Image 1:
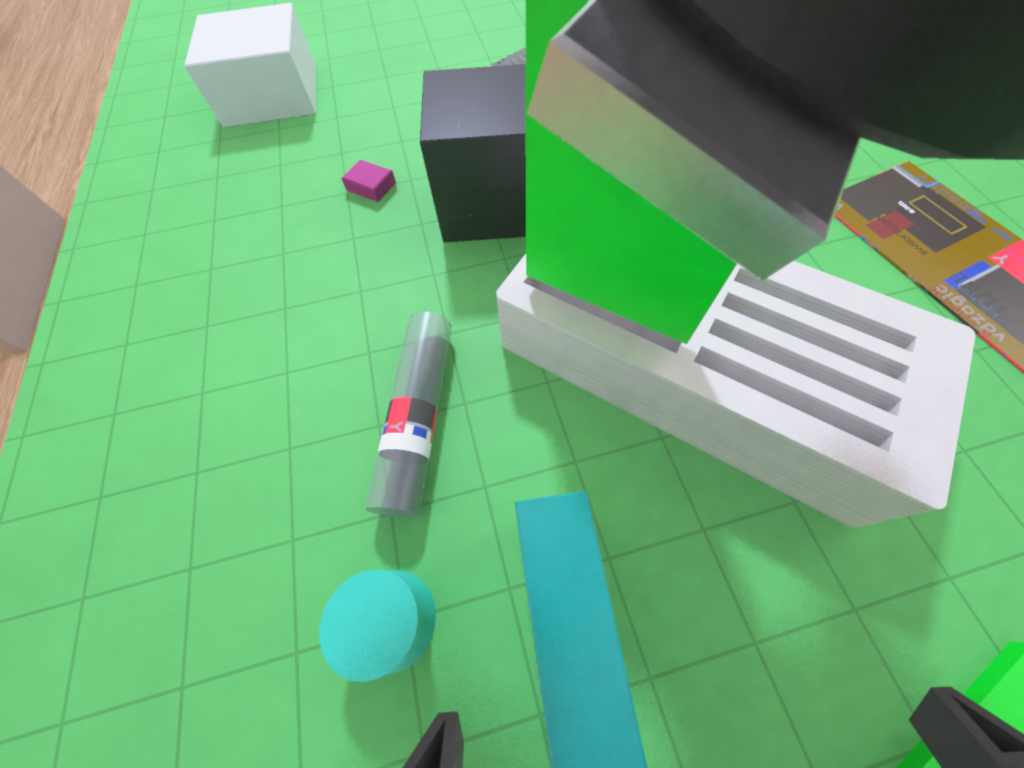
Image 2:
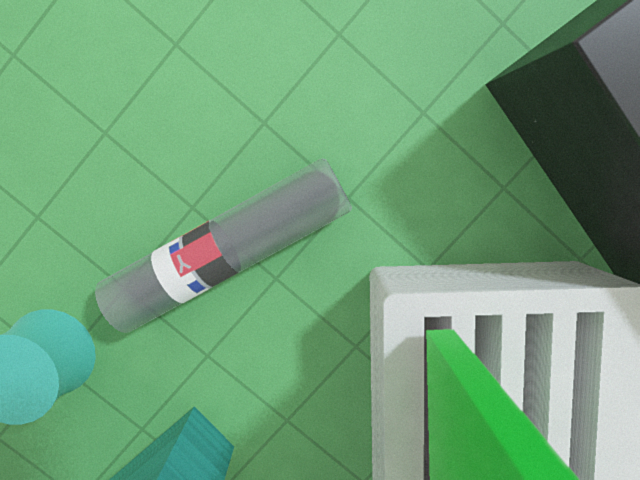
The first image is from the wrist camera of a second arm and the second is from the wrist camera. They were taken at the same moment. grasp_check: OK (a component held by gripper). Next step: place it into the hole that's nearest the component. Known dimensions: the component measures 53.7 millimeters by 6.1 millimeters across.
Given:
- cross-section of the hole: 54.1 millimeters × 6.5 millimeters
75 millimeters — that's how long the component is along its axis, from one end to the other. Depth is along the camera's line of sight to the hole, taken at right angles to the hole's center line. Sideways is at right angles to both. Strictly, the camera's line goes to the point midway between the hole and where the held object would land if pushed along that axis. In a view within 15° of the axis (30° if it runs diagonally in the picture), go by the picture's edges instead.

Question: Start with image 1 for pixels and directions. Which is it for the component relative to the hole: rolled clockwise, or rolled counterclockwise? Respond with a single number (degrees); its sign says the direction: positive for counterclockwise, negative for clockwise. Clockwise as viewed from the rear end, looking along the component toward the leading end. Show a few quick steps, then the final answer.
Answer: Across its leading end, its midline runs from [530, 269] to [690, 337]
Matched to the hole, that would run from [531, 267] to [689, 338]
So it's rolled about 1° counterclockwise
Answer: 1

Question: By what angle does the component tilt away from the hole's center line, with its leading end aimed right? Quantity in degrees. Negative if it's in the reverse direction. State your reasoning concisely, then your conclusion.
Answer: Leading end at [606, 301]
30 mm back along its center line: [626, 226]
If it were straight, that would be at [626, 226]
The difference has a component of 0.0 px left
At about 4.11 px/mm, that's 0.0 / 4.11 = 0.0 mm
Its rear end leans asin(0.0 / 30) = 0° that way
Answer: 0
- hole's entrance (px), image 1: [600, 309]
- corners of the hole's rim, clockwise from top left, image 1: [532, 269], [684, 337], [676, 353], [522, 282]
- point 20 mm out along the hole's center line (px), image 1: [611, 265]
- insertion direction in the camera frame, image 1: [0.03, 0.45, 0.89]
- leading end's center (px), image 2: [441, 440]
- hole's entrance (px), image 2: [437, 424]
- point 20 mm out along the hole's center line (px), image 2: [461, 475]
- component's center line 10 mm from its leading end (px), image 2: [453, 466]
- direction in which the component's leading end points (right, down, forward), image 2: [0.00, -0.15, 0.99]
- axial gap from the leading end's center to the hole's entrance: 4.8 mm
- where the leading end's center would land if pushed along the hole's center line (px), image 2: [436, 429]
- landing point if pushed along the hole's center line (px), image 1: [604, 310]
